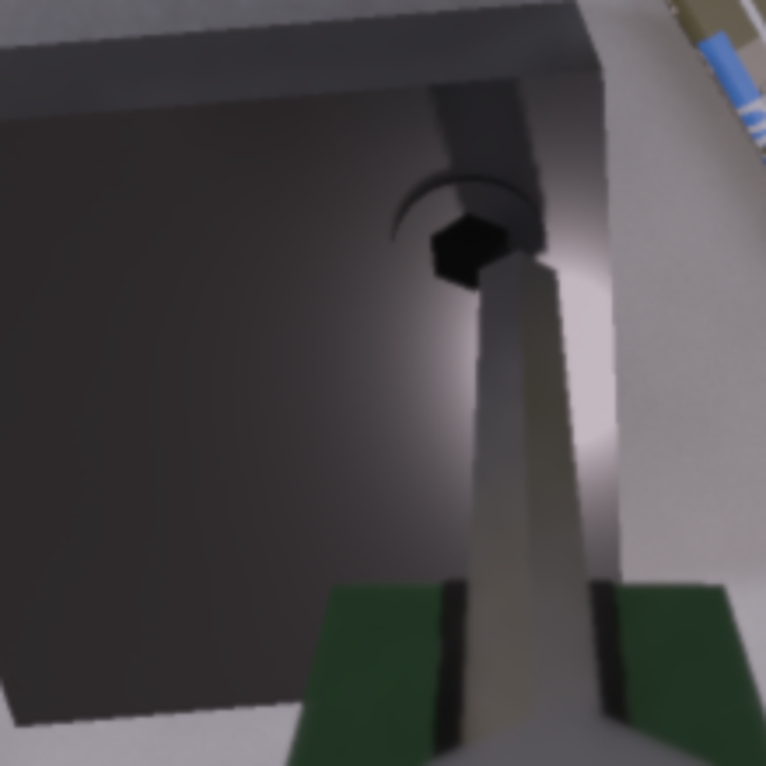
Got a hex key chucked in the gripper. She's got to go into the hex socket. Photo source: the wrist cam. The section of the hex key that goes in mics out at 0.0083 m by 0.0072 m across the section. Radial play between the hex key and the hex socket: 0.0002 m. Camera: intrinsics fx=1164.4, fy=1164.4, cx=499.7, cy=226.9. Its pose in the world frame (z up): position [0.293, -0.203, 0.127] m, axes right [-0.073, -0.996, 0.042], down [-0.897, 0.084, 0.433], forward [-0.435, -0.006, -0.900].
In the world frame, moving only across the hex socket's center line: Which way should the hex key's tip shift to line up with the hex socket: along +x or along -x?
+x

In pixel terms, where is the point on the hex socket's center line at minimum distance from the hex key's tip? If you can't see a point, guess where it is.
(472, 275)

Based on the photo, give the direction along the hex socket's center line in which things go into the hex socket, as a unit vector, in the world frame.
[0.00, 0.00, -1.00]

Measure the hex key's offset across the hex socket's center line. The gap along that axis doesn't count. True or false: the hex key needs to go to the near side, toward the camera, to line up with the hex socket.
True

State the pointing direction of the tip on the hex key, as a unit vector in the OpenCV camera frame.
[0.00, -0.43, 0.90]

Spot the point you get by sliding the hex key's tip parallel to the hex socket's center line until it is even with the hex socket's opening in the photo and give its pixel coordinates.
(515, 264)

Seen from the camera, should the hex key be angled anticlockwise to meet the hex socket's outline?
Yes

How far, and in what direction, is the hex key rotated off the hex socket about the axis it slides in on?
4 degrees clockwise

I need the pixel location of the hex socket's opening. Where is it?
(471, 253)

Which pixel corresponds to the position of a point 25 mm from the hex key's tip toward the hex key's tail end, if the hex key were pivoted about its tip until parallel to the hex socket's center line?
(537, 449)

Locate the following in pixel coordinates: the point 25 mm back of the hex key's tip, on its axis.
(523, 448)

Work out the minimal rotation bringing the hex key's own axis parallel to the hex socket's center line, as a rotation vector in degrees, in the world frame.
[2, 0, 0]

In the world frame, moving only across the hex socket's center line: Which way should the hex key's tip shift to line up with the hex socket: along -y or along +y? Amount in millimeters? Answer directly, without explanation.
4.2 mm +y

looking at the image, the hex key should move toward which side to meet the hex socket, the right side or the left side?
the left side

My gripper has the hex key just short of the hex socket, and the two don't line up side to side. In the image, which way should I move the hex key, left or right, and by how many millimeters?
Left, 4.2 mm

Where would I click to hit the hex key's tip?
(518, 287)

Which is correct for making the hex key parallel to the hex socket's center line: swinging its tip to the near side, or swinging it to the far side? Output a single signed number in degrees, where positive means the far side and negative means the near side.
0

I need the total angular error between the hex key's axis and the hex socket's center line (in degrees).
2
